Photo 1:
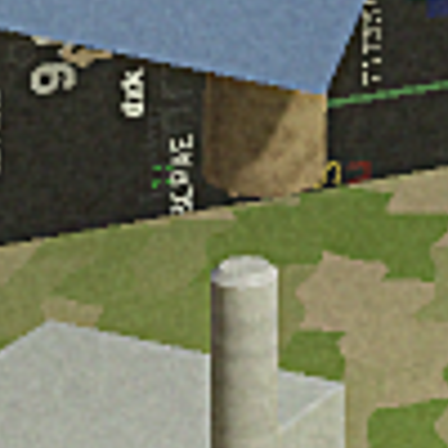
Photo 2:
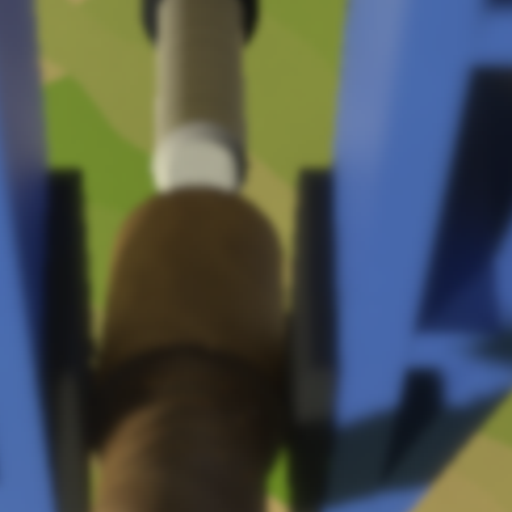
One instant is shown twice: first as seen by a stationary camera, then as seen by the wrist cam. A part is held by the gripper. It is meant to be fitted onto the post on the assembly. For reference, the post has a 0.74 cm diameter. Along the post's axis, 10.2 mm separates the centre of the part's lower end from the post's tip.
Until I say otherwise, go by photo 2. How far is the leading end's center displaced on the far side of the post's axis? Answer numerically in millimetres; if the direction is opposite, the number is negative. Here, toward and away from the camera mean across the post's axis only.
+2.4
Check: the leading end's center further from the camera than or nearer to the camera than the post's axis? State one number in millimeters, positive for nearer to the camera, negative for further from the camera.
-2.4
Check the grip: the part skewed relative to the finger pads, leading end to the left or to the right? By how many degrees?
Right, 2°
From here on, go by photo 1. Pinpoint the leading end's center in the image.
(264, 175)
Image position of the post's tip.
(244, 265)
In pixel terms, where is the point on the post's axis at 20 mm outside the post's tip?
(243, 93)
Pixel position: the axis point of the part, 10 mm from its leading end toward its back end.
(265, 89)
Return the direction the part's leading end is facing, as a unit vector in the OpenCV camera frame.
[-0.06, 0.96, 0.28]
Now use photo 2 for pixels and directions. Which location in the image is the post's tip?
(201, 174)
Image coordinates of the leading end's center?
(198, 263)
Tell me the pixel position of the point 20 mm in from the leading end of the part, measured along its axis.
(188, 404)
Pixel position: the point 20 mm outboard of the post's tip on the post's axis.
(202, 298)
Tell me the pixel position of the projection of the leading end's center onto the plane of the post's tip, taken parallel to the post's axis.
(198, 203)
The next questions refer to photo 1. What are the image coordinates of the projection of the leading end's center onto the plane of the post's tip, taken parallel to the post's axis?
(264, 261)
